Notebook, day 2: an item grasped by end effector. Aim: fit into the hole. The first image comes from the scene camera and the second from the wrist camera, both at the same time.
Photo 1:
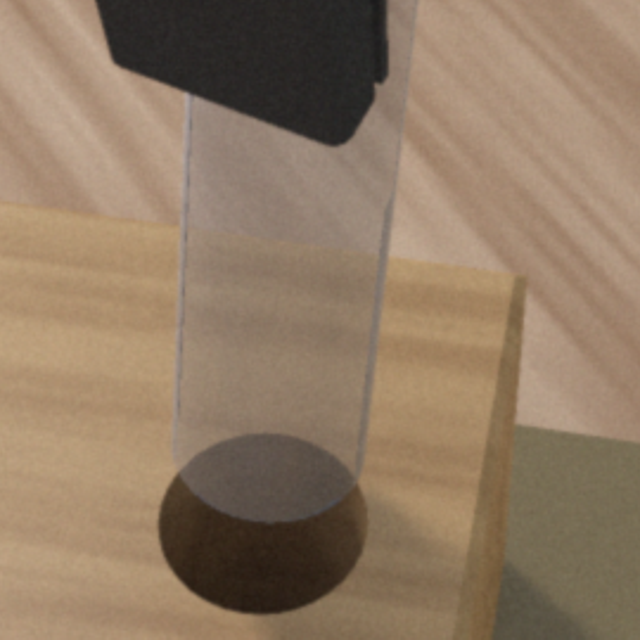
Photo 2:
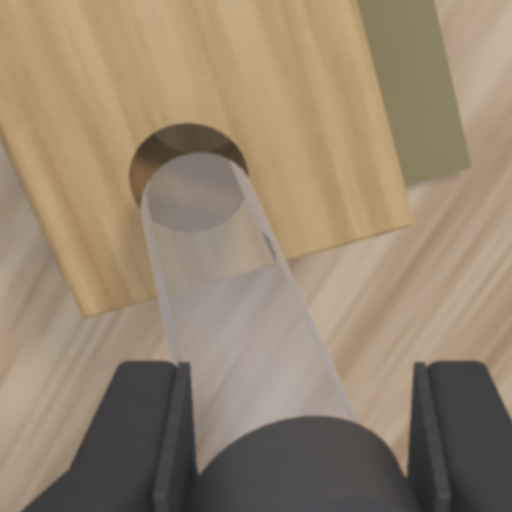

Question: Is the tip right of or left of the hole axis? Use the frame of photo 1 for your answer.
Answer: right
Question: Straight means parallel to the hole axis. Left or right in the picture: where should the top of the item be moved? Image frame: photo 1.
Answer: Left
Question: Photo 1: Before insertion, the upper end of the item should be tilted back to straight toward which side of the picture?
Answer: Left
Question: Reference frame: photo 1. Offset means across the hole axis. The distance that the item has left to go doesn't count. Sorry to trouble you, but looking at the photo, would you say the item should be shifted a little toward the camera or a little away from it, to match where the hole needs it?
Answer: toward
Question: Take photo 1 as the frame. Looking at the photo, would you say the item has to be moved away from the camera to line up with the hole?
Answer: No
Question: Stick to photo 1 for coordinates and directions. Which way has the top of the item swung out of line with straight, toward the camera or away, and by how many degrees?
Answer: Away from the camera, 8°
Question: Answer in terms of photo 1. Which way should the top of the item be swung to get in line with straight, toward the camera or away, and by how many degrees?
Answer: Toward the camera, 8°
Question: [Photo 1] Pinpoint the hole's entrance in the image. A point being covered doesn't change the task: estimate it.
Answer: (263, 521)
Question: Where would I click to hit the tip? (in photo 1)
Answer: (268, 452)
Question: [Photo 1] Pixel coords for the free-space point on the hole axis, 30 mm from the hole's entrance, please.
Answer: (253, 347)
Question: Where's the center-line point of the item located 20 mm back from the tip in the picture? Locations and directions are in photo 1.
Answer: (279, 310)
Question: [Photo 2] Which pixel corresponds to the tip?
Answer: (197, 203)
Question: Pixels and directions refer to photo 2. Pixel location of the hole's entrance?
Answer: (189, 179)
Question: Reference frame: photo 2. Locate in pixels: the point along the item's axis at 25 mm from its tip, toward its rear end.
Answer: (220, 274)
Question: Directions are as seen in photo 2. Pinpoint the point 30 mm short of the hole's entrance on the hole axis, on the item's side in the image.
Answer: (183, 259)
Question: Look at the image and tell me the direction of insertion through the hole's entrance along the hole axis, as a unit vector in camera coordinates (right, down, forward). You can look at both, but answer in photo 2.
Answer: [-0.07, -0.43, 0.90]
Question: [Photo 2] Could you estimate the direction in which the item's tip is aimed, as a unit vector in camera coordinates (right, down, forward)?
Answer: [-0.23, -0.43, 0.87]
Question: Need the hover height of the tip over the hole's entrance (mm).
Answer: 10
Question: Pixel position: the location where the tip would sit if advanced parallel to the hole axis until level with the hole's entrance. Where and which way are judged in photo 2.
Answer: (198, 178)
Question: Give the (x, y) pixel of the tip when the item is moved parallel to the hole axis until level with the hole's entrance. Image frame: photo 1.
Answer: (271, 508)
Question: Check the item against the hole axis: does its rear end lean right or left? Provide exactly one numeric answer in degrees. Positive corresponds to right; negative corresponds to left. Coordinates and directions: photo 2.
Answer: +9
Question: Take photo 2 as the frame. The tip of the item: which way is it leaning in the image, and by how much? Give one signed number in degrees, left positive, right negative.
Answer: 9°
